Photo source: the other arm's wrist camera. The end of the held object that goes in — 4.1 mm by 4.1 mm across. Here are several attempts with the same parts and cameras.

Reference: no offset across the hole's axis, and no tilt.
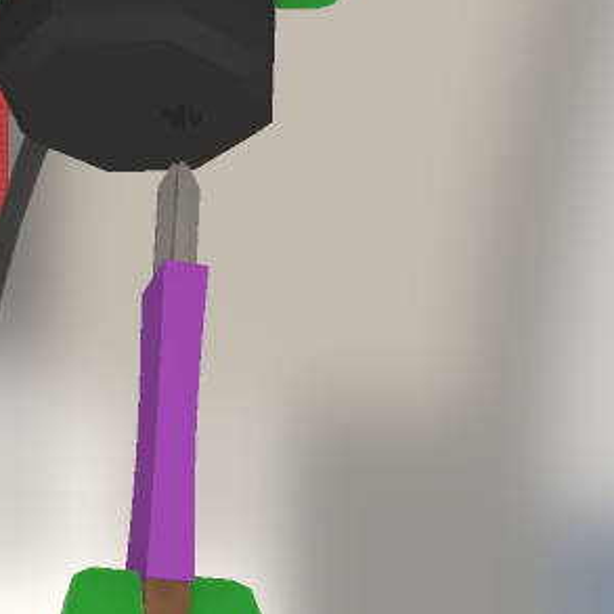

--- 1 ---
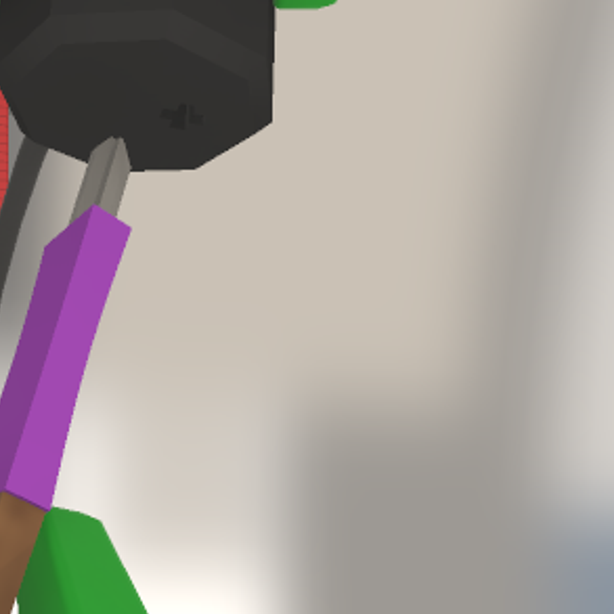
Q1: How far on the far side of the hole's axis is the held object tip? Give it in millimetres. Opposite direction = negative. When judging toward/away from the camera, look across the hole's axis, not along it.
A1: 0.4
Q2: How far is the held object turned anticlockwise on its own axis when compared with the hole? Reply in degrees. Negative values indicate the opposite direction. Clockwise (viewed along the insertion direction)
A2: -19.4
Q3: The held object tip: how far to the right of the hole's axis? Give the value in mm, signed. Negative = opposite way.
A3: -6.6
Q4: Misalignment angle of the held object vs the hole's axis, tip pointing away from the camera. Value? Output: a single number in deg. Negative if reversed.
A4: 13.2
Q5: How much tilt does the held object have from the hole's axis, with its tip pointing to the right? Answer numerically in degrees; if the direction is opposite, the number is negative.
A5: 9.8

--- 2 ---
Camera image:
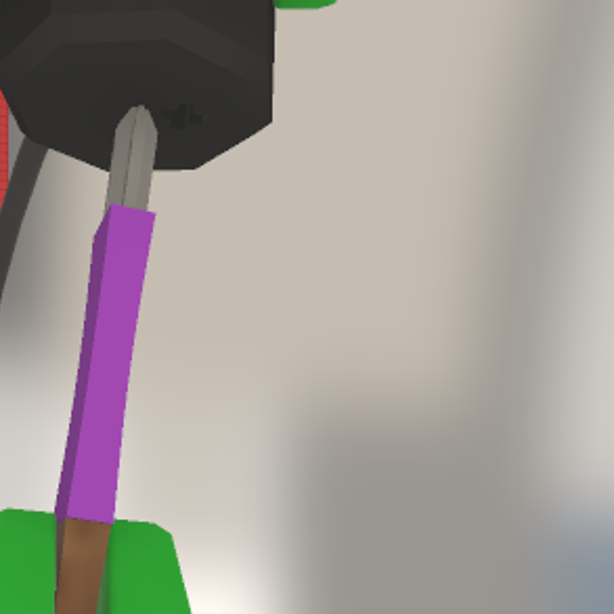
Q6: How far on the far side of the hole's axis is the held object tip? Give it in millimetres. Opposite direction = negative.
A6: -1.3
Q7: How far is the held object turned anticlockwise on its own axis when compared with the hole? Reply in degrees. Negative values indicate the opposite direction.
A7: 0.0
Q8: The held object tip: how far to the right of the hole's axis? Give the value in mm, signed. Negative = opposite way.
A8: -4.5
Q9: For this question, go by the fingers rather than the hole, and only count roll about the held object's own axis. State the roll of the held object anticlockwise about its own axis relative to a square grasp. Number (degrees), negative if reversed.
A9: 0.1
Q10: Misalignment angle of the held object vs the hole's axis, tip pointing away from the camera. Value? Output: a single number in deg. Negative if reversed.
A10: -3.6
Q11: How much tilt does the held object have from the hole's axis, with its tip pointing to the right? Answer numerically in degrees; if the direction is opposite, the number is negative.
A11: 4.1

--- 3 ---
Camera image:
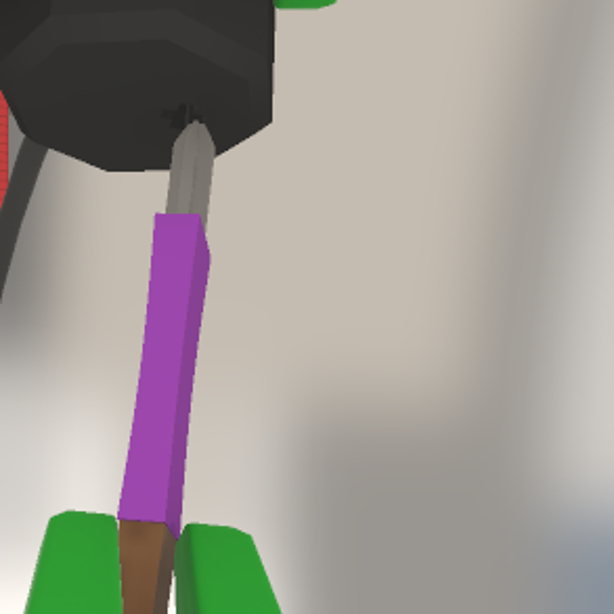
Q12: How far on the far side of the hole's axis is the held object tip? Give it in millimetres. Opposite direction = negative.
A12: 0.4
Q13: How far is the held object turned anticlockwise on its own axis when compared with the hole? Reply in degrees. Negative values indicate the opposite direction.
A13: 23.7
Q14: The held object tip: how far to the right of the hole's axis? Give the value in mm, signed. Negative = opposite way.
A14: 1.5
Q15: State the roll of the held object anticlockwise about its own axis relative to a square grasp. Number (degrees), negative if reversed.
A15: 23.7
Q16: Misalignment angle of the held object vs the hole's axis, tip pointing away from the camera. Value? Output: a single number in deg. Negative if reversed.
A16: 1.0
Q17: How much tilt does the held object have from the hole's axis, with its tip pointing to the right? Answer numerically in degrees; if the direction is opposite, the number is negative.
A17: 3.4

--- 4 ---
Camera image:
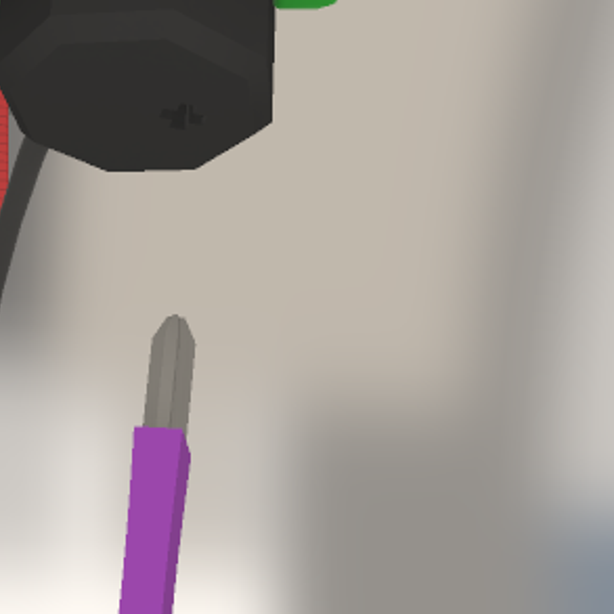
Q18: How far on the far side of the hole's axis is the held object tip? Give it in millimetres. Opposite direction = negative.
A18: -1.2
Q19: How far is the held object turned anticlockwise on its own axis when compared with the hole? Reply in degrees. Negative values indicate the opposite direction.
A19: 21.0
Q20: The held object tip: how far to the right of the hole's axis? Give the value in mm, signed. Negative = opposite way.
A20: 0.4
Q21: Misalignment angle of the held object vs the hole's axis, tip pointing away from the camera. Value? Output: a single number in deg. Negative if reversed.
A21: 0.6
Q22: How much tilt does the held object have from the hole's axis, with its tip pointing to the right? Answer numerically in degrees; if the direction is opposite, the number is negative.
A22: 2.5

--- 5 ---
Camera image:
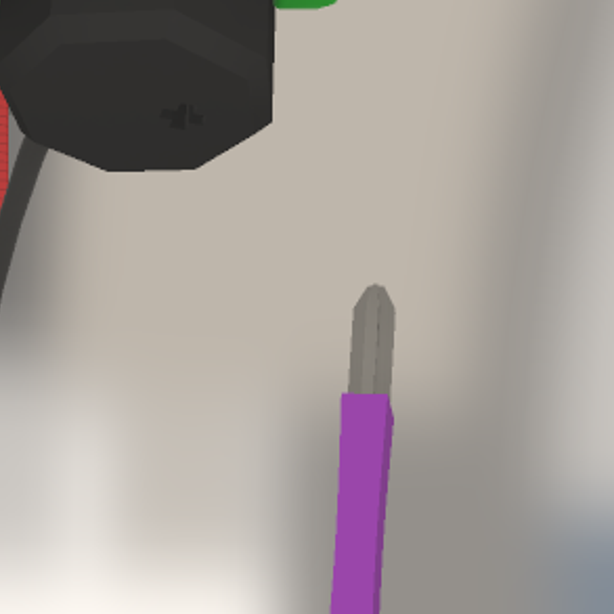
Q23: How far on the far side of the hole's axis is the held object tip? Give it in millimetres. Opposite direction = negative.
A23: 5.6
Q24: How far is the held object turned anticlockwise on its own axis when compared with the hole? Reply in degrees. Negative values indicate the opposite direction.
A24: 29.6
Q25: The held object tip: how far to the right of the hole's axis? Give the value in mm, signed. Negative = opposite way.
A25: 20.3
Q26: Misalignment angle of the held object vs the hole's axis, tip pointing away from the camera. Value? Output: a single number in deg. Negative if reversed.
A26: -2.5
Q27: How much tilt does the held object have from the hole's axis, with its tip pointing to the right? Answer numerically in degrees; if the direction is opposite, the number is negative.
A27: 2.6

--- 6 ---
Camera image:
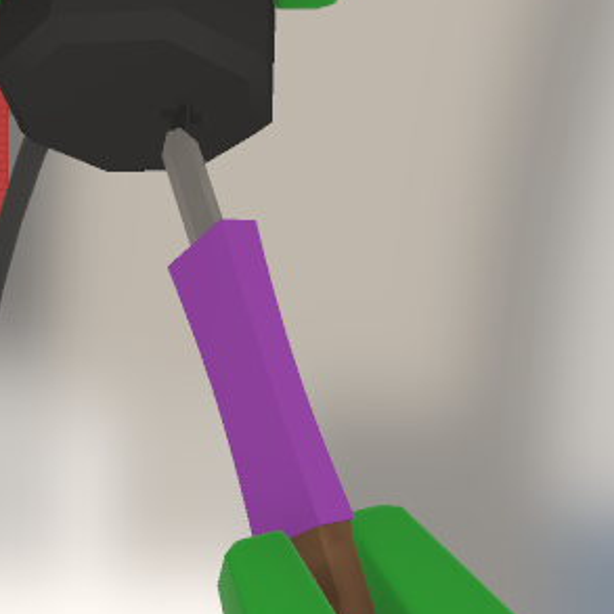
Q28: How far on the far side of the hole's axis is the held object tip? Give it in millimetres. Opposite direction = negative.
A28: -1.6
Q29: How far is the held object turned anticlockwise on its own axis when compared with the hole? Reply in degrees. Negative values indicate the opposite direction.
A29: -18.8
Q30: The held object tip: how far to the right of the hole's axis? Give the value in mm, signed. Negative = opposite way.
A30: -0.8
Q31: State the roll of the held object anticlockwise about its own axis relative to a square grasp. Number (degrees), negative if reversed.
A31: -18.8
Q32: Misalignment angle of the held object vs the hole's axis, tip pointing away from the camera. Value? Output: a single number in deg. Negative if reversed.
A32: -0.7
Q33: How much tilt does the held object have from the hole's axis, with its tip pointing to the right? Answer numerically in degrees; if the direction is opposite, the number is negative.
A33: -19.2

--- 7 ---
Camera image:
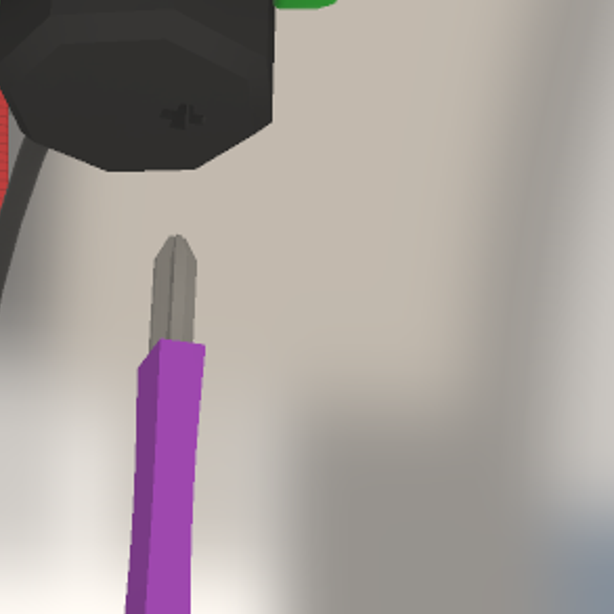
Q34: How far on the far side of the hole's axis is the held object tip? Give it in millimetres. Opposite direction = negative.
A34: -0.2
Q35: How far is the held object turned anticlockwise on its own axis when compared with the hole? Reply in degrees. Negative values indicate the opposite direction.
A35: 0.0
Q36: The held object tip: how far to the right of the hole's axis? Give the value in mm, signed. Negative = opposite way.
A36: 0.1
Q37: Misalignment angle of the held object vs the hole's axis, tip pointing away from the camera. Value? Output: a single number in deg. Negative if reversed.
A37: -0.1
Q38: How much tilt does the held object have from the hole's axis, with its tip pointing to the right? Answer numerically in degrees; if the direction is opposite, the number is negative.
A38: 0.1
